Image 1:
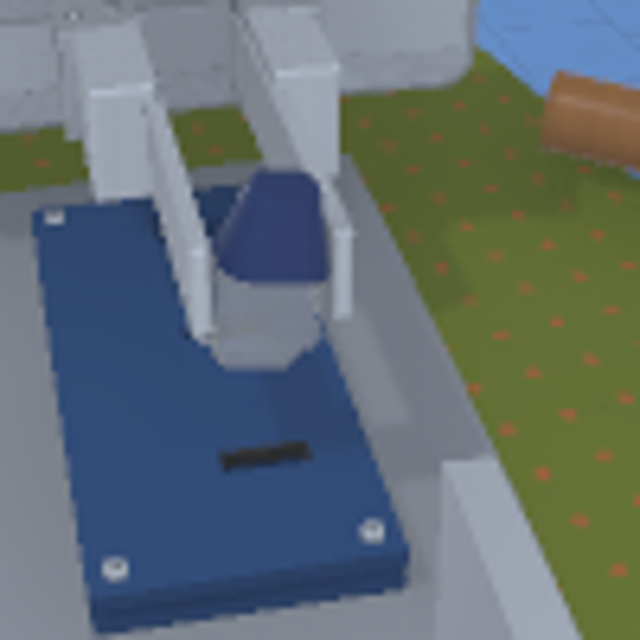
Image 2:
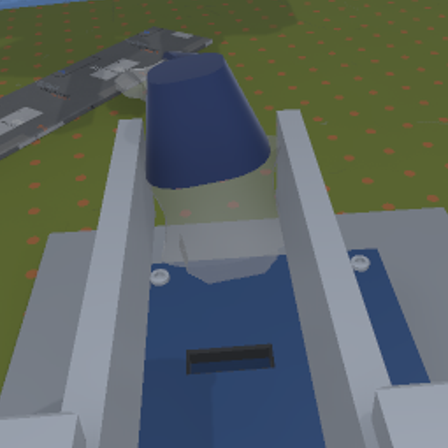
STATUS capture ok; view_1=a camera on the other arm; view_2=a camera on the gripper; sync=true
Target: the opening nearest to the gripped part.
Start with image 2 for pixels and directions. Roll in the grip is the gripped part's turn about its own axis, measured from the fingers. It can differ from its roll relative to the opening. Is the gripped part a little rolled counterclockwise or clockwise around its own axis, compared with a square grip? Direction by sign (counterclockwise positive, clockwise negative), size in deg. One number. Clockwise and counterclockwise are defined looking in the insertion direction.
0
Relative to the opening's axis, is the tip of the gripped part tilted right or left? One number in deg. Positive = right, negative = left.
9
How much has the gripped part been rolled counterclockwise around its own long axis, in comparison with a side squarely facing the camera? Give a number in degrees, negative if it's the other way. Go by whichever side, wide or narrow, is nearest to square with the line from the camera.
-5
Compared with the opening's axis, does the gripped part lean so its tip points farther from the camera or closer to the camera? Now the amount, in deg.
closer, 3 degrees
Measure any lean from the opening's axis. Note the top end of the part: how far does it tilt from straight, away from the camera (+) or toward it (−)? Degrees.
3°
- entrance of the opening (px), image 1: (265, 456)
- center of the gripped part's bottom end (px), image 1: (252, 363)
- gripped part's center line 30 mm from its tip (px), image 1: (278, 224)
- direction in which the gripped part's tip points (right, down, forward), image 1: [-0.15, 0.62, 0.77]
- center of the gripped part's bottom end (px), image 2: (236, 273)
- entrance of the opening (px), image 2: (229, 358)
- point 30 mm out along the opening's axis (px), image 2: (222, 239)
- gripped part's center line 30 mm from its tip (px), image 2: (198, 118)
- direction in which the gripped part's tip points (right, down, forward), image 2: [0.18, 0.83, 0.53]
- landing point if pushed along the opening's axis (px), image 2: (240, 358)
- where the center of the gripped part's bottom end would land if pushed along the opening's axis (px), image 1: (254, 457)
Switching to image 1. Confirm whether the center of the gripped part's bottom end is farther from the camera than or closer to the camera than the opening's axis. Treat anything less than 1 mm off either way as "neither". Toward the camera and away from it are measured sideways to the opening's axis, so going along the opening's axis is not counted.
neither
